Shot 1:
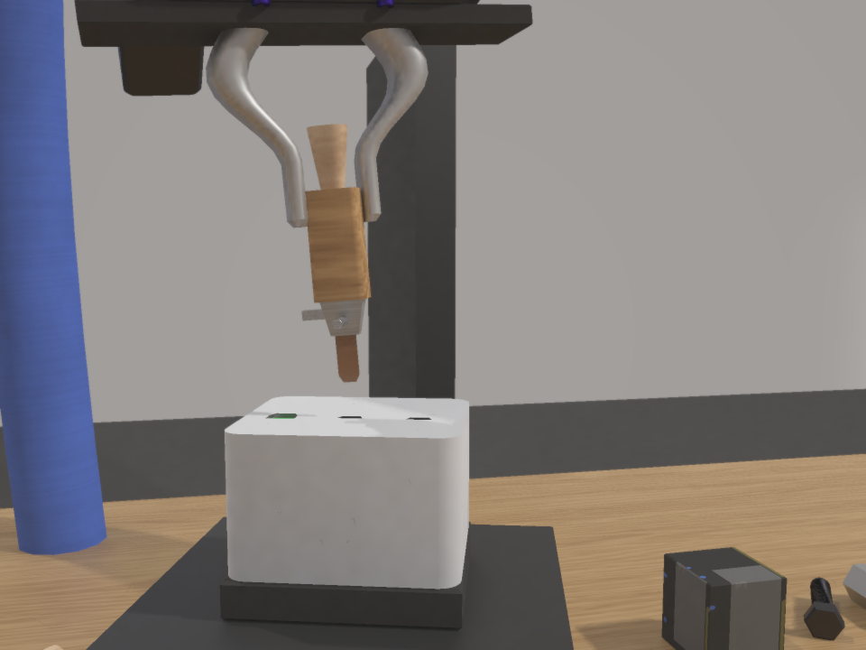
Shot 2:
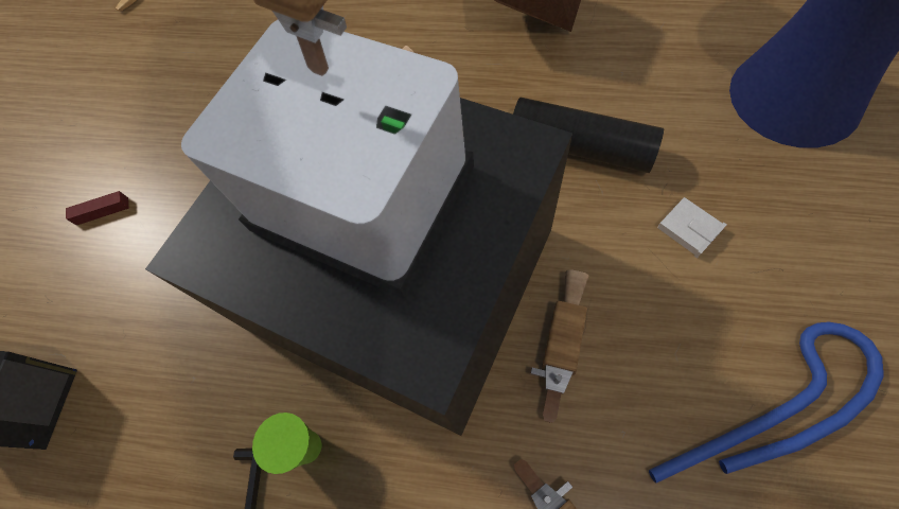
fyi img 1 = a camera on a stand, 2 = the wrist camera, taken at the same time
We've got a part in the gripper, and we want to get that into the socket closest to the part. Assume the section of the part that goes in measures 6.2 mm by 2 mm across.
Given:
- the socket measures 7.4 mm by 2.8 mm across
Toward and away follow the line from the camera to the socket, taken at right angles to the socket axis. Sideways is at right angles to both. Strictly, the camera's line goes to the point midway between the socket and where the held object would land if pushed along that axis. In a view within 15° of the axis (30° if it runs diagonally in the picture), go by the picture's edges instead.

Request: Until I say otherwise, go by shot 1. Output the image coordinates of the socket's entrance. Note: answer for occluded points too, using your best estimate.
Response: (350, 417)
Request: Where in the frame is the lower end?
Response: (350, 381)
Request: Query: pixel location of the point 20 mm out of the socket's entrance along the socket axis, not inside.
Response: (349, 350)
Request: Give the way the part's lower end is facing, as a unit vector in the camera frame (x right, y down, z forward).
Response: [0.08, 0.99, 0.11]
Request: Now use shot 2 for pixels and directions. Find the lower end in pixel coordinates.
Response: (318, 72)
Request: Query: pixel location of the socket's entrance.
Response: (330, 99)
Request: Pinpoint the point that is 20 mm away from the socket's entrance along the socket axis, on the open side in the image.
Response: (307, 46)
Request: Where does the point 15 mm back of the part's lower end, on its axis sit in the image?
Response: (303, 28)
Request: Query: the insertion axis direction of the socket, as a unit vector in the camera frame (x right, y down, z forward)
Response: [0.08, 0.40, 0.91]
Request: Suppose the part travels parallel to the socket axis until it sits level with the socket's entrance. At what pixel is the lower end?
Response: (330, 99)
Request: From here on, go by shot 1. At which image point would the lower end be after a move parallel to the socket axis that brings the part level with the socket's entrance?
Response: (350, 417)
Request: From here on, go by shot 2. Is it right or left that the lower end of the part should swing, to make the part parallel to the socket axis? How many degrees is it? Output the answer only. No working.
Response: 4° right
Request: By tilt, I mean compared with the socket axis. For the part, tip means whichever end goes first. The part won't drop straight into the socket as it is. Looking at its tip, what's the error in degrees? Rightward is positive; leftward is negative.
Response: -4°
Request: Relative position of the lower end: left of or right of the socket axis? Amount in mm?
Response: 0.1 mm left
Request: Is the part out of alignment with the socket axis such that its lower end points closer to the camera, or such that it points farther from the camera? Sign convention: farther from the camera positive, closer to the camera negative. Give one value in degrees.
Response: +3
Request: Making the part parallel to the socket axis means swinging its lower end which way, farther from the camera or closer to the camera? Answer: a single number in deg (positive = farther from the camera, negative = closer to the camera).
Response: -3
